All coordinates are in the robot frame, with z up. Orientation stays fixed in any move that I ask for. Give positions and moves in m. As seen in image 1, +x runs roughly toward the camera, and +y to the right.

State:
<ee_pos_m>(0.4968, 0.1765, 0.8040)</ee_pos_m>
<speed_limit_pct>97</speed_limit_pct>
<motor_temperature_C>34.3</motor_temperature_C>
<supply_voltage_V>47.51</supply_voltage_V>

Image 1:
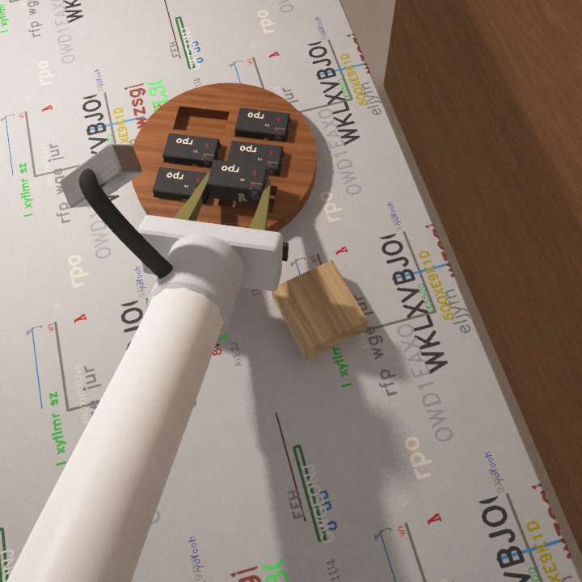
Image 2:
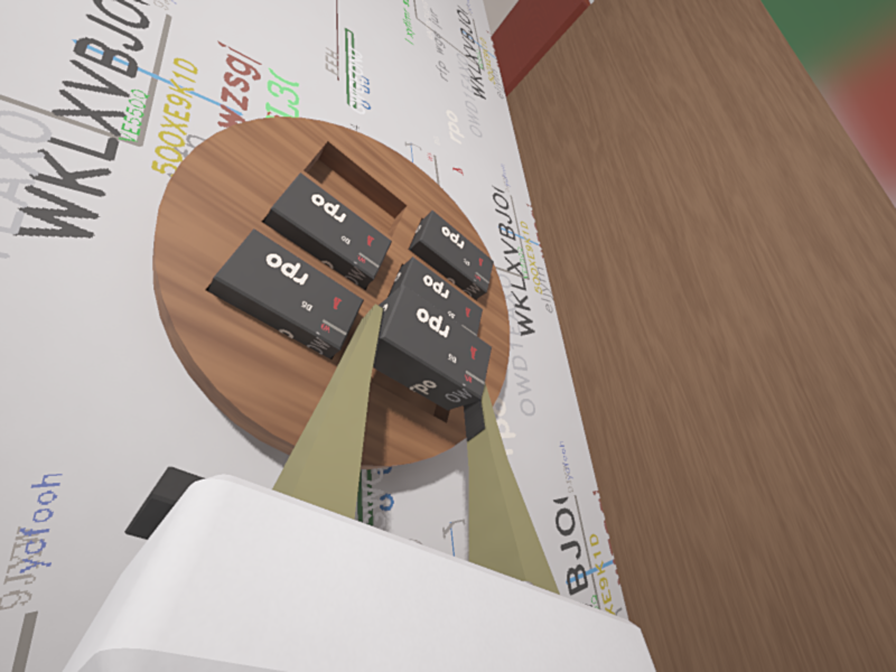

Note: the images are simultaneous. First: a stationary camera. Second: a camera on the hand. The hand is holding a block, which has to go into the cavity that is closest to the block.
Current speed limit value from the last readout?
97%
